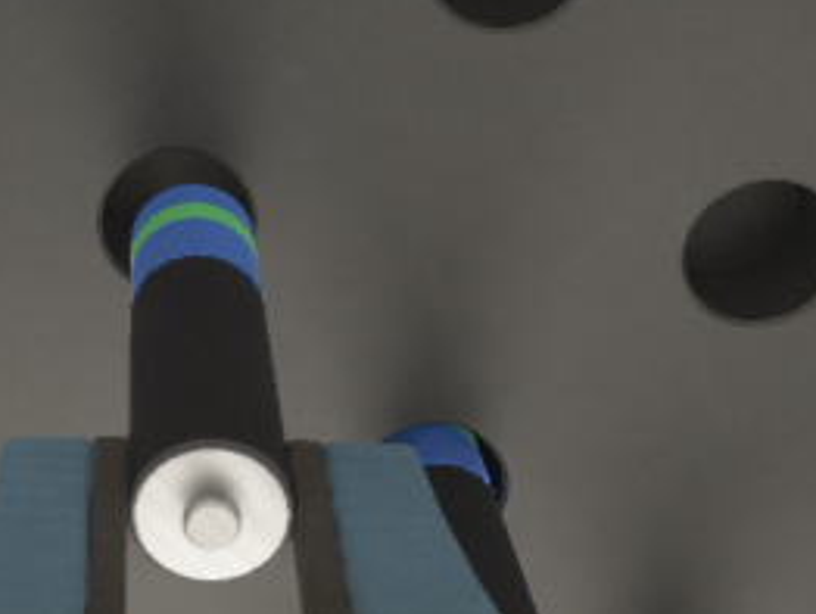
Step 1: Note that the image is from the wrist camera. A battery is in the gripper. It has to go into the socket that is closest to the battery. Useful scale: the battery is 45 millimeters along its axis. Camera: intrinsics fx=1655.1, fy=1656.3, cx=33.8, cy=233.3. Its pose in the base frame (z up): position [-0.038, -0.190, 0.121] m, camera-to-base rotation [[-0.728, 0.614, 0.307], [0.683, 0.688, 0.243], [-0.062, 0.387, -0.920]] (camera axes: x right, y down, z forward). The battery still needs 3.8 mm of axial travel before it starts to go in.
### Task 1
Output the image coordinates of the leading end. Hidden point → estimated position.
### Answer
(192, 239)
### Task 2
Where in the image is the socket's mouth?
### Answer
(176, 222)
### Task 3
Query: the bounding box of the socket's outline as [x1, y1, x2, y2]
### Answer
[101, 152, 252, 291]
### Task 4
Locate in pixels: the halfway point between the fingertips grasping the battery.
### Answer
(206, 461)
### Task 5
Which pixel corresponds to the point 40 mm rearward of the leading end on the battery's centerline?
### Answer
(209, 482)
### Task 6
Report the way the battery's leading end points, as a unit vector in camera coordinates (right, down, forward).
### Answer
[0.06, -0.39, 0.92]
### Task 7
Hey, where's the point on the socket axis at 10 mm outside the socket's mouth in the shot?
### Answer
(178, 268)
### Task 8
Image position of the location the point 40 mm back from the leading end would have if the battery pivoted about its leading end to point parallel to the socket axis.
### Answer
(208, 481)
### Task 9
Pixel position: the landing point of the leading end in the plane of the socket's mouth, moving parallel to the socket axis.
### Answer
(191, 222)
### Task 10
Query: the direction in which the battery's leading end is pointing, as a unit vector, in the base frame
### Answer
[0.00, 0.00, -1.00]
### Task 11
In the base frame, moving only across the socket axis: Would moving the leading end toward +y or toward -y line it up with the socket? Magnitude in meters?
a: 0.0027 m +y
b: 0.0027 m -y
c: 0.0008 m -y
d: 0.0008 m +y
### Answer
c
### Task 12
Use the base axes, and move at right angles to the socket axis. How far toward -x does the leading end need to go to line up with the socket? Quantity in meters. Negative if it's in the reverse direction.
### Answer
-0.0010
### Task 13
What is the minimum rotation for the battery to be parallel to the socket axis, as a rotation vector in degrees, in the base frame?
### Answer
[0, 0, 0]
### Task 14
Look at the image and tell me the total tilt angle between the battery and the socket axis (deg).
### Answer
0.1°
